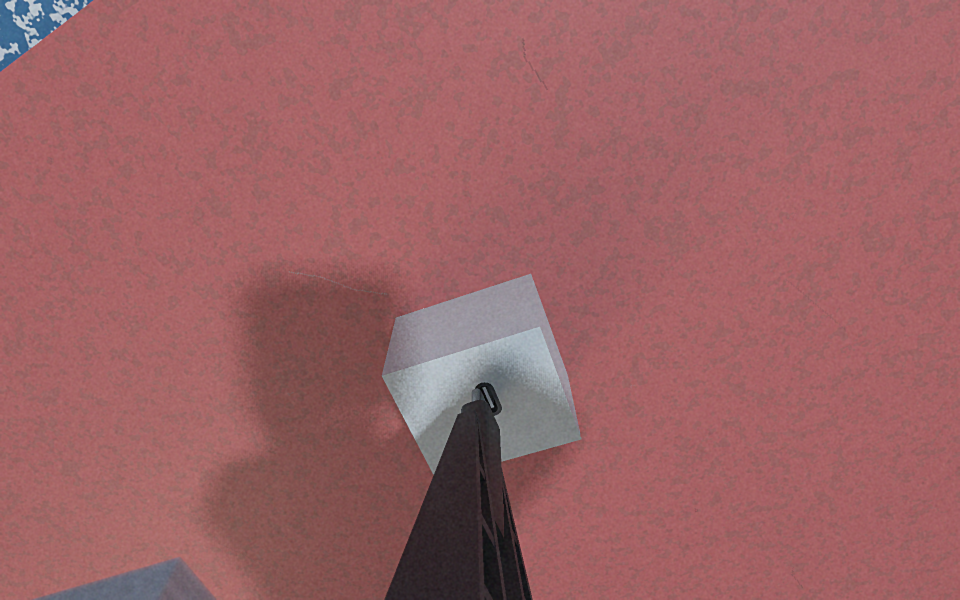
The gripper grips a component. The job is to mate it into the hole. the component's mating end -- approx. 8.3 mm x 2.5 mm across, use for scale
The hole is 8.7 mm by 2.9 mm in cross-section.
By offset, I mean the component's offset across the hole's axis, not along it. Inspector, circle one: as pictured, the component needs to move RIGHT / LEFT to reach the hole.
Right
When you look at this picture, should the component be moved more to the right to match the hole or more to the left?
right
